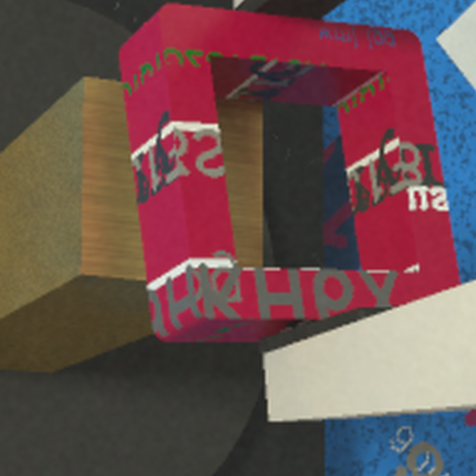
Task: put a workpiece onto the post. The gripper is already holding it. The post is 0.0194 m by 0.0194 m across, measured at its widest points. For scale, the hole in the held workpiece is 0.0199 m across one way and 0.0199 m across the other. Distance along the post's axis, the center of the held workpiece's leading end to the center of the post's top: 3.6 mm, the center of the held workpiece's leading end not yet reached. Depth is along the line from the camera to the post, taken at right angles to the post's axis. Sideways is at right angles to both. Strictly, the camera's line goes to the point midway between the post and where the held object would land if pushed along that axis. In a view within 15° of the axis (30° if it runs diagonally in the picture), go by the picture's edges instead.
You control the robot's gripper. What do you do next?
Tilt the workpiece's tail end 3° down in the image and 6° toward the camera, pivoting on its leading end. Turn it 5° clockwise, as seen from its tail end. Shift the workpiece 5.3 mm up in the image and 6.3 mm toward the camera. Then slide it straight on.

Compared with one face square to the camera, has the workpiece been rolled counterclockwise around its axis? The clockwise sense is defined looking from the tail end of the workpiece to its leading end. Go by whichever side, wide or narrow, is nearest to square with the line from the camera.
no
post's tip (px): (174, 185)
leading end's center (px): (267, 196)
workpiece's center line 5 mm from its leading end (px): (295, 178)
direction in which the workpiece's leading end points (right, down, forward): [-0.40, 0.20, 0.90]
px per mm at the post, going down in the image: 10.3
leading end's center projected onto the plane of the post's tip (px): (249, 205)
